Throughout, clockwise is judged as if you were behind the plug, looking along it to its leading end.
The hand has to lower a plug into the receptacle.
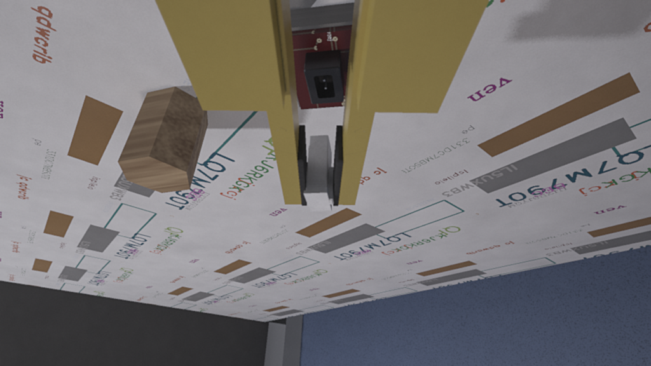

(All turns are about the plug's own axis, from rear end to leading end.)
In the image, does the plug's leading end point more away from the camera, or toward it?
Away
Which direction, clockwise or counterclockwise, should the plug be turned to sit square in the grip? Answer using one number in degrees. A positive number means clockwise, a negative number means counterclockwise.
8
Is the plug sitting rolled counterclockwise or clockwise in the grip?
Counterclockwise
